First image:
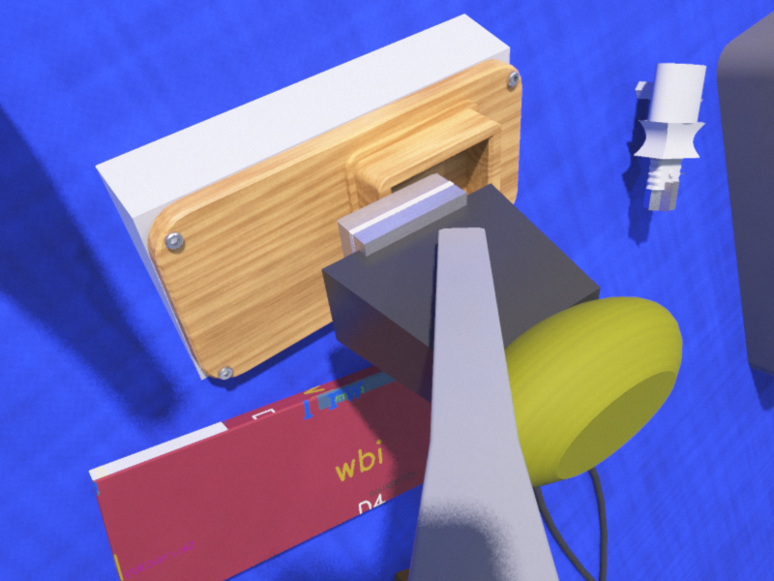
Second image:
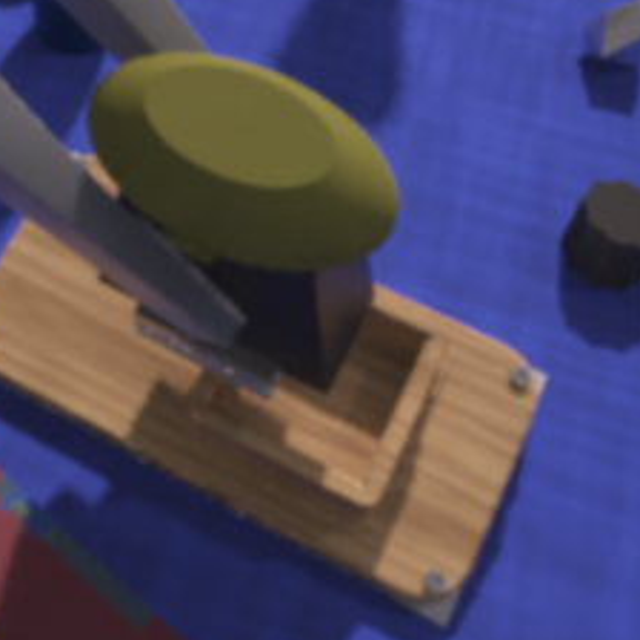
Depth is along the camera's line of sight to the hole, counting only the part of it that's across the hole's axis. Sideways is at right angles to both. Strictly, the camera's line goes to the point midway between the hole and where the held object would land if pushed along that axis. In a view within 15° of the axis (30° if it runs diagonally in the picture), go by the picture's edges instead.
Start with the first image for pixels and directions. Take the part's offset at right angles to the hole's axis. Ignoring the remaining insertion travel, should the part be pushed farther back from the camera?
Yes.
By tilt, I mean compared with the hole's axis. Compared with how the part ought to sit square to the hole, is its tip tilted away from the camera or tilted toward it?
Away from the camera
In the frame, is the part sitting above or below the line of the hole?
Below
